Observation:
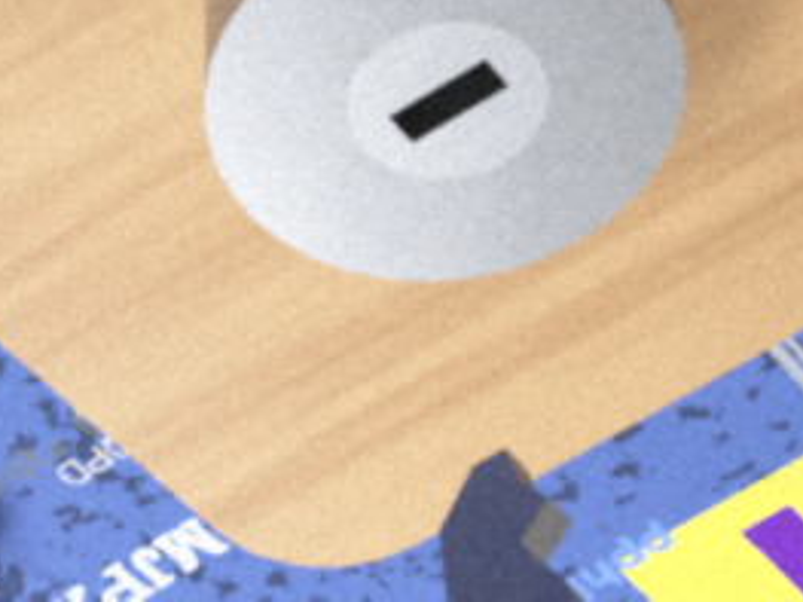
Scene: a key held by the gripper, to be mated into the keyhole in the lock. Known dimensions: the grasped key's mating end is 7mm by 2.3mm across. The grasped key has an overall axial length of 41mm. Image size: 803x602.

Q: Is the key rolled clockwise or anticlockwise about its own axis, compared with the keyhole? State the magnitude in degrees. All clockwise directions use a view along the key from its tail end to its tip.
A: 1° clockwise

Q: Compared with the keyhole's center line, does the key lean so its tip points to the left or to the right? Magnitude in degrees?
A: 1° left
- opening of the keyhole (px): x=448, y=101
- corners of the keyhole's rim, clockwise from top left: x=387, y=116, x=485, y=58, x=509, y=85, x=412, y=143
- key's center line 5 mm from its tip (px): x=511, y=540
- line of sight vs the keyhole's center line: 40°
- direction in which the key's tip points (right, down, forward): [-0.14, -0.48, 0.87]
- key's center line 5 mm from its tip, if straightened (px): x=510, y=543
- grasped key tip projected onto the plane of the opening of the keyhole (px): x=451, y=93
